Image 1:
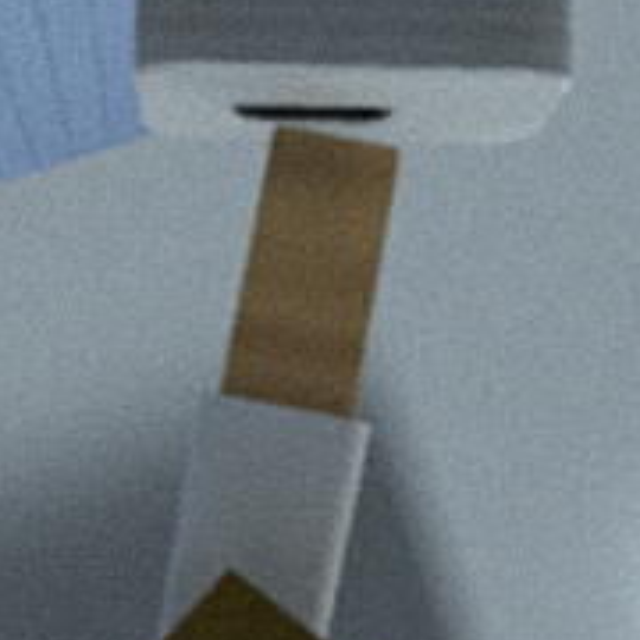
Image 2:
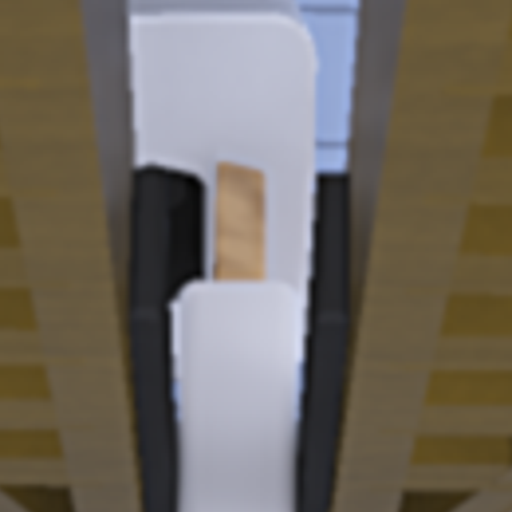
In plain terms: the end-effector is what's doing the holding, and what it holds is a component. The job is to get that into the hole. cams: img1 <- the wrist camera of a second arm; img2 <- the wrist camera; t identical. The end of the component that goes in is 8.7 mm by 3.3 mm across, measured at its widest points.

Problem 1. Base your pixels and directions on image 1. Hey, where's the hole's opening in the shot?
(312, 113)

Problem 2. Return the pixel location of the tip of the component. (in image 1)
(337, 142)

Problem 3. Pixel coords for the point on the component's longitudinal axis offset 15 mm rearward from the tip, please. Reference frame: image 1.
(294, 364)

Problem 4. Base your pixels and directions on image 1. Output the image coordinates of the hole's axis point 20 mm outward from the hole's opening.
(306, 430)

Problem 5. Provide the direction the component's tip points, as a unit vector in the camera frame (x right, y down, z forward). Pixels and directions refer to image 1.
[0.18, -0.91, 0.39]

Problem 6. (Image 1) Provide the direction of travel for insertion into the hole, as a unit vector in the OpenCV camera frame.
[0.01, -0.95, 0.30]

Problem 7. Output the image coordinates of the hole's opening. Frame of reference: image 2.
(169, 235)

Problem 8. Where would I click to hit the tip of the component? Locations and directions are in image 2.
(240, 214)

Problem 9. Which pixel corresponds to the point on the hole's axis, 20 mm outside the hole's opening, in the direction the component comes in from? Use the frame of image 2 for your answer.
(188, 343)

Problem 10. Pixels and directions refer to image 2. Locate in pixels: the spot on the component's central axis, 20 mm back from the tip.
(238, 369)

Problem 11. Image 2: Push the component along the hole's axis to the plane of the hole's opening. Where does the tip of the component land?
(239, 209)

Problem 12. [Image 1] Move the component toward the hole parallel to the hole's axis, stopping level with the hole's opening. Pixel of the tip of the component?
(337, 127)

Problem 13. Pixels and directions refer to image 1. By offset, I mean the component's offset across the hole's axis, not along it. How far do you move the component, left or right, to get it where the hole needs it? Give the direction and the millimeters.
2 mm left

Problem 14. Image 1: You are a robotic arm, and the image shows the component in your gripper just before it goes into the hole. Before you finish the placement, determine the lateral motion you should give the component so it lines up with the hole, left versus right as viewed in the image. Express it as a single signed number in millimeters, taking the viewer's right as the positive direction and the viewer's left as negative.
-2 mm

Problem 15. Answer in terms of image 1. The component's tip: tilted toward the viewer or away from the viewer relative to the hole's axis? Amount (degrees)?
6° away

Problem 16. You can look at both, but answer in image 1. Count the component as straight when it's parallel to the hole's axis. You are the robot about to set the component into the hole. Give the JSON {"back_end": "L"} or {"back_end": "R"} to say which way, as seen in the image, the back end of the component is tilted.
{"back_end": "L"}

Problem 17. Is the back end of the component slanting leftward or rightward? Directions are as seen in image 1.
It slants leftward.

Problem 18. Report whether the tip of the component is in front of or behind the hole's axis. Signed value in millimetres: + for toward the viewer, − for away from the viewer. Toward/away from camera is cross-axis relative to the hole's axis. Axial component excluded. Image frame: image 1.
-5

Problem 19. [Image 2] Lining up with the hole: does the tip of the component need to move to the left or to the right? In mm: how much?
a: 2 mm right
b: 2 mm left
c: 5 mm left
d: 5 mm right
c
